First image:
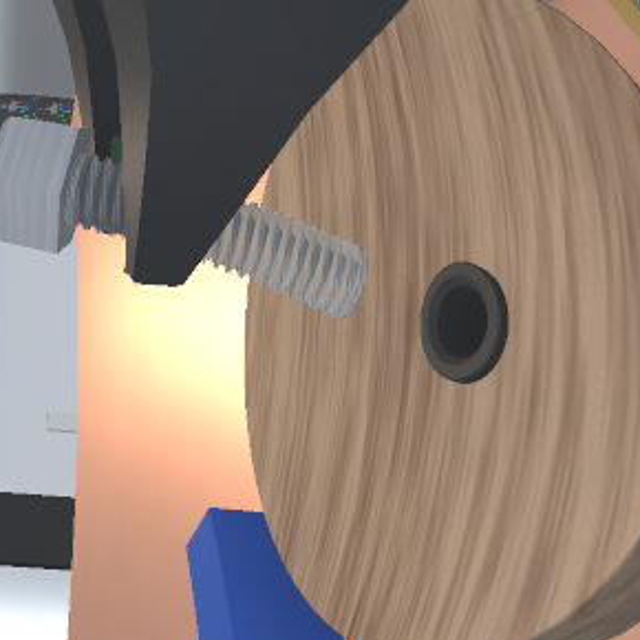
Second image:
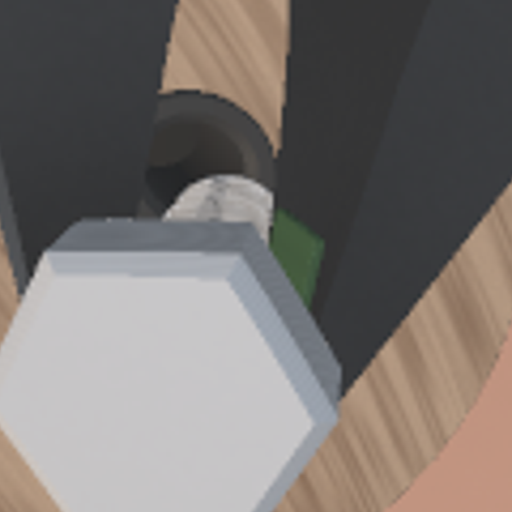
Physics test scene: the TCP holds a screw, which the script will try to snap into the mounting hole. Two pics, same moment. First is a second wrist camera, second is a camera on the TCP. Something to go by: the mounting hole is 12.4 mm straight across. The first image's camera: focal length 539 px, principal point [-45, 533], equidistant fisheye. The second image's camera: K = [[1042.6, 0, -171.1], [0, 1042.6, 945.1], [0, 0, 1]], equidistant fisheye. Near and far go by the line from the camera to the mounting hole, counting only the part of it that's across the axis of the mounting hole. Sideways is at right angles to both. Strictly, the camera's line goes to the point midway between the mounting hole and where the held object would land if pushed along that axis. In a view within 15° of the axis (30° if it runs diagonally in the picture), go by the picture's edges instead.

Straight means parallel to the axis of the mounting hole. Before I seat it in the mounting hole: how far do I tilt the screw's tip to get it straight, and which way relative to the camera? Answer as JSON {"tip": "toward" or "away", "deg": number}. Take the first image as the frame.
{"tip": "away", "deg": 16}

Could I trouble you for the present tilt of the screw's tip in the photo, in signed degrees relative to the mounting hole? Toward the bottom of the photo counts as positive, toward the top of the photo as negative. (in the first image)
+8°

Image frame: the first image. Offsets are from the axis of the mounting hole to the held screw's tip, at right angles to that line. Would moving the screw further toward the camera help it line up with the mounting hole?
Yes

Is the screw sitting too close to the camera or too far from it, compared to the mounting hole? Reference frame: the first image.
Too far
